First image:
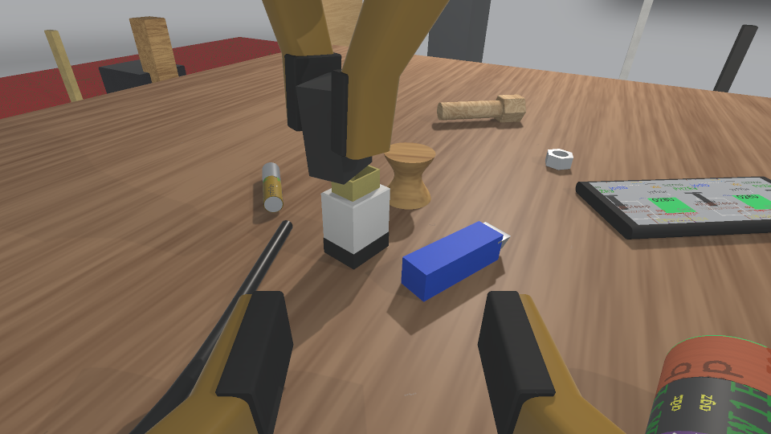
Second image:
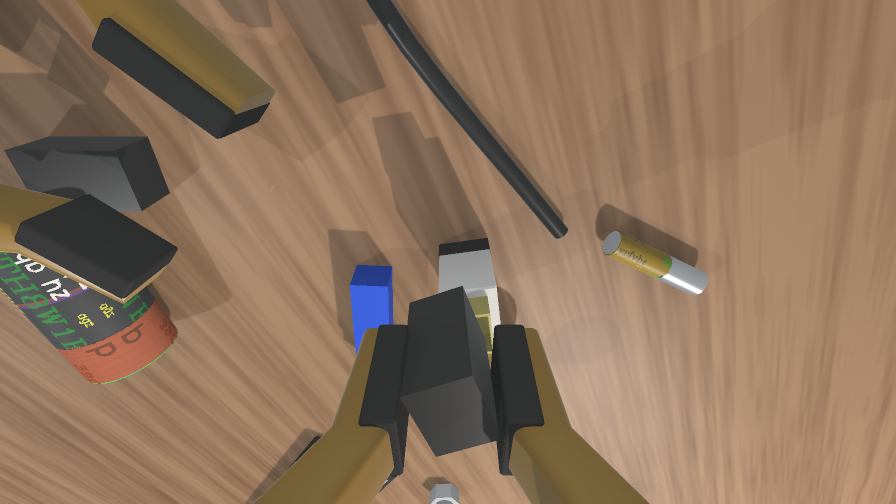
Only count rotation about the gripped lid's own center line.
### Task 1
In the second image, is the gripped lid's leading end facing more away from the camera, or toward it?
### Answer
away
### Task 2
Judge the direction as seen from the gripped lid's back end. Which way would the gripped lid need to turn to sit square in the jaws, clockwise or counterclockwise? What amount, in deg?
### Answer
clockwise, 20°
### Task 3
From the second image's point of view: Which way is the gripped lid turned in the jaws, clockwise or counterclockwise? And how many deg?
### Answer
counterclockwise, 20°
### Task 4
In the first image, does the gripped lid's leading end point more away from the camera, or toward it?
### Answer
away
